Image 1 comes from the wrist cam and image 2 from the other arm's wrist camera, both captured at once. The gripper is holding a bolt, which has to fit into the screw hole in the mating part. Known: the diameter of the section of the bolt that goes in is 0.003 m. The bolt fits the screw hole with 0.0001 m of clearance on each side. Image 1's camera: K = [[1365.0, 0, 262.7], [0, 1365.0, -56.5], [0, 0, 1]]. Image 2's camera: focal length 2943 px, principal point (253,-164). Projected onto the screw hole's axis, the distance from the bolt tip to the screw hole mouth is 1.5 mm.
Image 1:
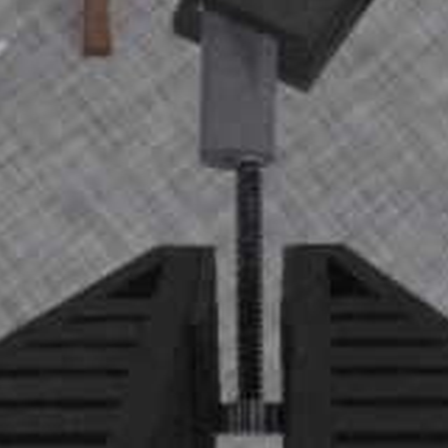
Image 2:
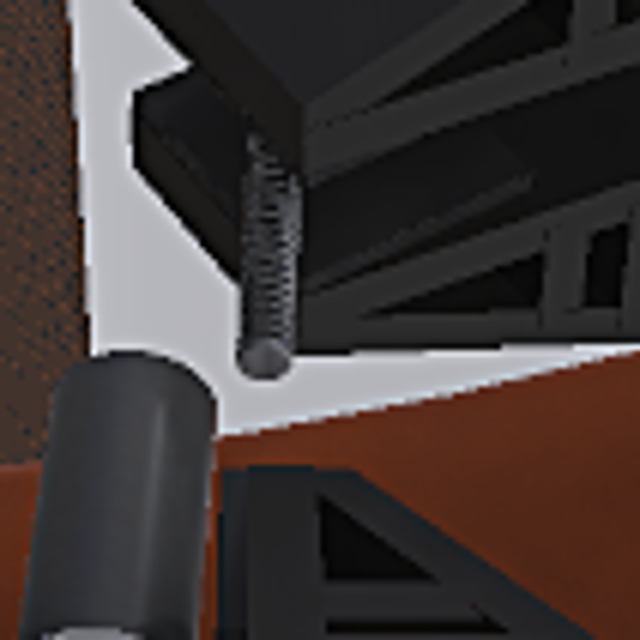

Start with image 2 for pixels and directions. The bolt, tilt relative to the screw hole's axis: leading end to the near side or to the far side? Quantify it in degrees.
1° to the far side
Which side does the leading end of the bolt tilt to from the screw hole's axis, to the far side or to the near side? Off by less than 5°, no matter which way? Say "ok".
ok
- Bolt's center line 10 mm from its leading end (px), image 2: (270,222)
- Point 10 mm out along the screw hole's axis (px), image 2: (151,263)
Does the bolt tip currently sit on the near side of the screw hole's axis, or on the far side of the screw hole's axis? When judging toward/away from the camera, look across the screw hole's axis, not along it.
Near side
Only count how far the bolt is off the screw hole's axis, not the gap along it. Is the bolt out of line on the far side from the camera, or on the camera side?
On the camera side, 2.1 mm.
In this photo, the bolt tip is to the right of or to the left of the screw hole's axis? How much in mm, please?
6.3 mm right
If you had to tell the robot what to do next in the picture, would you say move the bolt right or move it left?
I'd say move it left.
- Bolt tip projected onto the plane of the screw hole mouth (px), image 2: (262,385)
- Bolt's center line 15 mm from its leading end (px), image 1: (249,308)
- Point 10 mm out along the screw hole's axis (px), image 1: (233,255)
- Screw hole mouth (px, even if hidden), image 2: (135,402)
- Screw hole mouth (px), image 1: (236,162)
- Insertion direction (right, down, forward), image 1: [0.02, -0.92, 0.40]
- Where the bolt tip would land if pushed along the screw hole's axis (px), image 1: (249,146)
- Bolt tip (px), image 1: (249,160)
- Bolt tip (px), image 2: (264,364)
